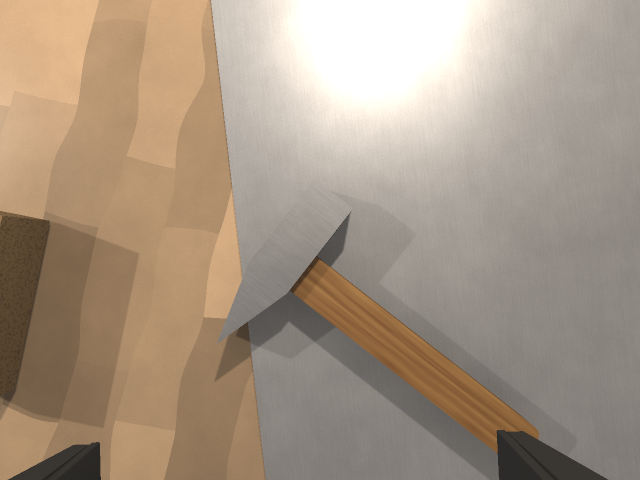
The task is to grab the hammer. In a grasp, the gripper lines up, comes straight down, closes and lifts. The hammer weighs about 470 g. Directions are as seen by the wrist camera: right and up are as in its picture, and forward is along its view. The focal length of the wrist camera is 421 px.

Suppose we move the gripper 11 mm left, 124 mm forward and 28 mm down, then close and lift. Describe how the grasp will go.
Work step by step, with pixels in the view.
Open fingertips: (196, 397) and (384, 391)
Their height above the table: 12 mm
Way in: clear.
Between the pads: nothing. They close 10 mm to the side of it.
Answer: The fingers miss it, and close on air.
